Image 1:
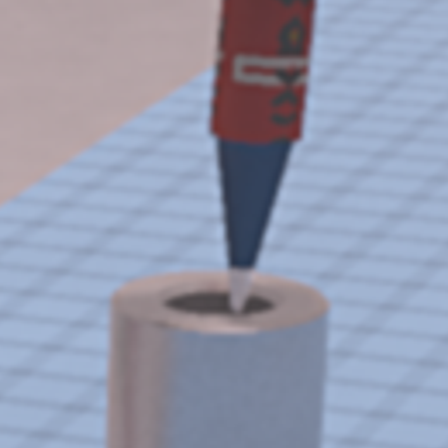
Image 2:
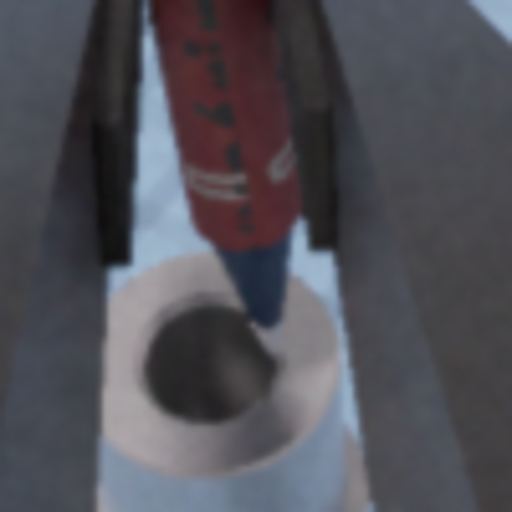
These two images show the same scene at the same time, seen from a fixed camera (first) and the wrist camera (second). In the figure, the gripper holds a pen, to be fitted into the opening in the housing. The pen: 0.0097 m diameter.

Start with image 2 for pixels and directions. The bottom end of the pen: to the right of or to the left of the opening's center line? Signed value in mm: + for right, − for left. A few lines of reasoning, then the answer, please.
Bottom at (273, 350), opening at (210, 355)
Gap along the axis ≈ 0.2 mm
Pushed straight in, it lands at (273, 352)
Its miss has a component of 63.8 px right
Scale that way ≈ 11.35 px/mm
Offset = 63.8 / 11.35 = 5.6 mm
Answer: 5.6

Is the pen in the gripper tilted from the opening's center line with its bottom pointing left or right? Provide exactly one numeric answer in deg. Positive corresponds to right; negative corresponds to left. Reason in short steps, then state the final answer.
Bottom at (273, 350)
30 mm back along its center line: (228, 102)
If it were straight, that would be at (255, 123)
The difference has a component of 25.1 px left
At about 12.6 px/mm, that's 25.1 / 12.6 = 2.0 mm
Its top leans asin(2.0 / 30) = 4° that way, so its bottom points right
Answer: 4

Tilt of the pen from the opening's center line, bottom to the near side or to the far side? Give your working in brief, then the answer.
If it were straight, the pen would be seen about 35° from end-on
It's seen about 40° from end-on
Its top leans 40 - 35 = 5° to the far side, so its bottom points to the near side
Answer: near side
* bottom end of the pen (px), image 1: (237, 310)
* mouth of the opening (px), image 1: (219, 298)
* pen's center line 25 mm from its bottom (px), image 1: (261, 70)
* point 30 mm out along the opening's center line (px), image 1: (232, 16)
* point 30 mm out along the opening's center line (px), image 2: (184, 129)
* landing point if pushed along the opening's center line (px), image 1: (236, 312)
